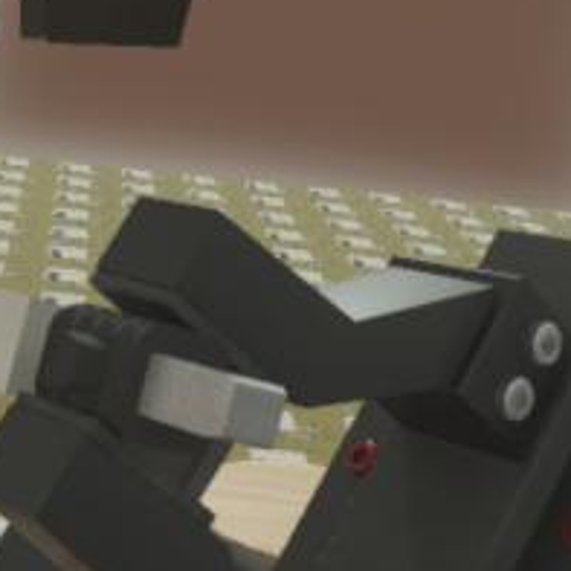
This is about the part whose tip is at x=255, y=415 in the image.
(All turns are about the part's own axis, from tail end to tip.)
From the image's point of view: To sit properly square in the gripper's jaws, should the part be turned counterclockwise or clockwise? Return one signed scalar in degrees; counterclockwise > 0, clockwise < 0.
-20

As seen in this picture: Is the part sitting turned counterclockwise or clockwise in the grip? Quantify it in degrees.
Counterclockwise, 20°

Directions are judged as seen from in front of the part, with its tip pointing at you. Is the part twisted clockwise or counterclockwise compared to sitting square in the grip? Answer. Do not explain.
Counterclockwise
